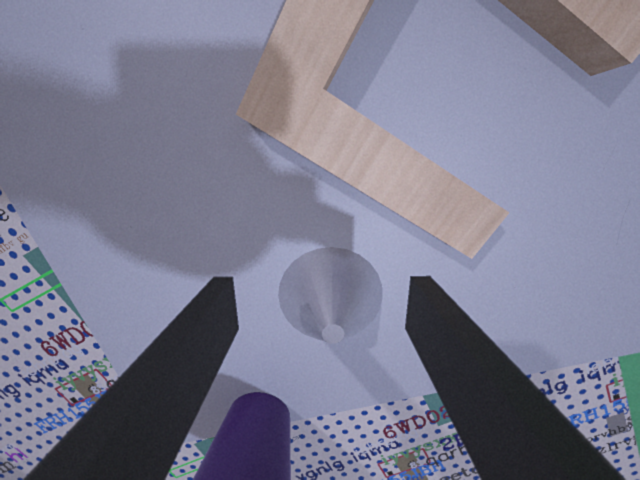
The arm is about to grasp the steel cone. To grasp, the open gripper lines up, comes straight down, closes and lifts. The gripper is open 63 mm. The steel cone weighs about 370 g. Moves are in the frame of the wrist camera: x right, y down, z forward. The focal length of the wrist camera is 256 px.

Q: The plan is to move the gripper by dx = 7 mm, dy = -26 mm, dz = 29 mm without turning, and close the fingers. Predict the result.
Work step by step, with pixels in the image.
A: Open fingertips: (270, 233) and (400, 232)
Their height above the table: 22 mm
Way in: clear.
Between the pads: nothing. They close 20 mm to the side of it.
Answer: The fingers miss it, and close on air.
